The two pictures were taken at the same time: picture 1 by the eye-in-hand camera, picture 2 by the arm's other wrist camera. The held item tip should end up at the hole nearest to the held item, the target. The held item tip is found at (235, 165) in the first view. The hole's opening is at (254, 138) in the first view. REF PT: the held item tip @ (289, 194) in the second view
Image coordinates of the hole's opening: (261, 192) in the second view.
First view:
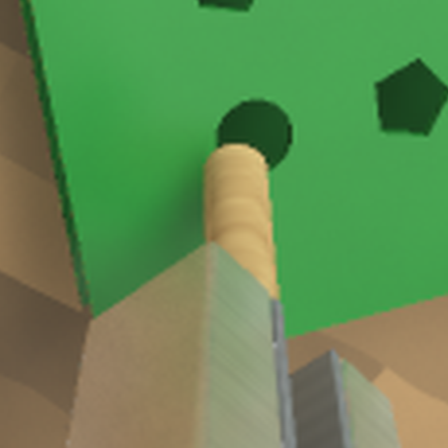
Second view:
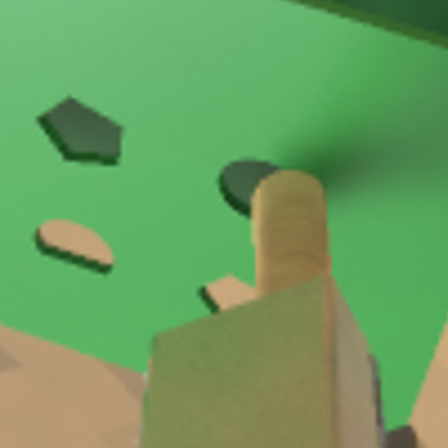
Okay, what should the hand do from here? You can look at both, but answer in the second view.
Swing the held item's tail end 13.6° to the left and 15.7° away from the viewer, pivoting on its tip. Shift the held item 3 mm to the left and 3 mm away from the viewer. Then push it straight in.
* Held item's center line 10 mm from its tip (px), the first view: (238, 217)
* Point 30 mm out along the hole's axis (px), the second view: (168, 424)
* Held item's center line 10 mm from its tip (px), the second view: (292, 254)
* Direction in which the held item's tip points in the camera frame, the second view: [-0.01, -0.48, 0.87]
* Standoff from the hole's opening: 1 mm
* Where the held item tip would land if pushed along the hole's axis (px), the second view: (292, 186)
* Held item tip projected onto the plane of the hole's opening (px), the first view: (232, 162)
